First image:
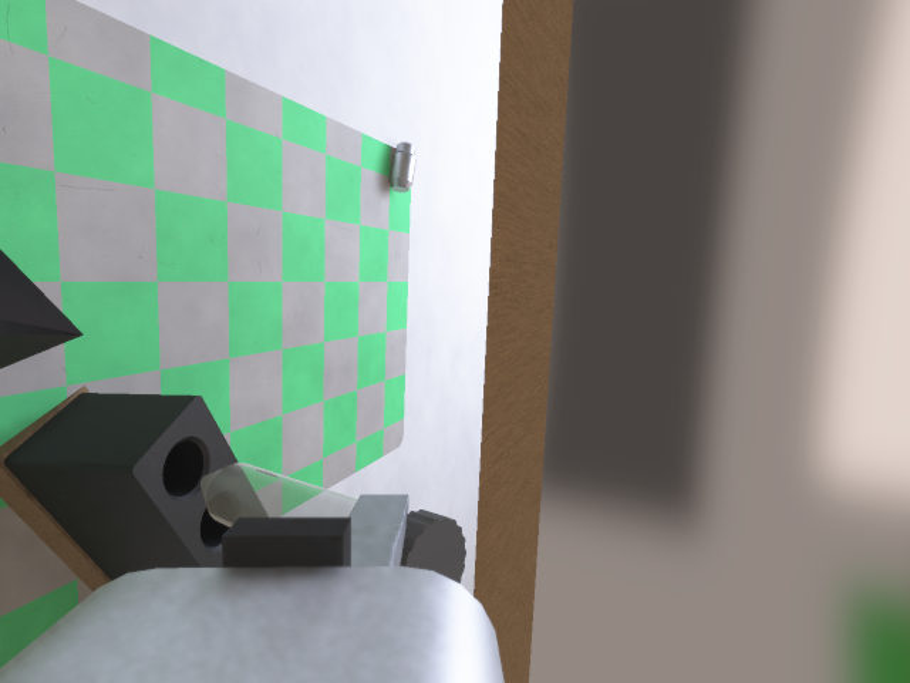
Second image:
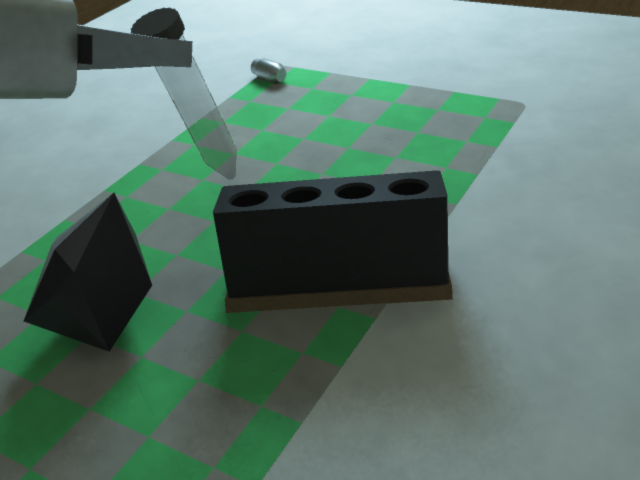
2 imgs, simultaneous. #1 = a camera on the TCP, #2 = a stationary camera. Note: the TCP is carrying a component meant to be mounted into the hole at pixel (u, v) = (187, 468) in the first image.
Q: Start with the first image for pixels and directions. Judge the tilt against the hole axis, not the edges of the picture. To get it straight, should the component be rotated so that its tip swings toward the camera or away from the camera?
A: Toward the camera
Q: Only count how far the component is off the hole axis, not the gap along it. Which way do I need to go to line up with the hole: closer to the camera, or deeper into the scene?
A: Deeper into the scene.
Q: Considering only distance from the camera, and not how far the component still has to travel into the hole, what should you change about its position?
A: Move it farther from the camera
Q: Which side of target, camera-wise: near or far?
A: Near.
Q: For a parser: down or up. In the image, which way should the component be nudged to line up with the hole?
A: up
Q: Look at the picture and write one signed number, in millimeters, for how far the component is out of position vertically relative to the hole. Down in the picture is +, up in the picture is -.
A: +5.0 mm
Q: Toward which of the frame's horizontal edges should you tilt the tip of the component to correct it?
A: Toward the bottom edge
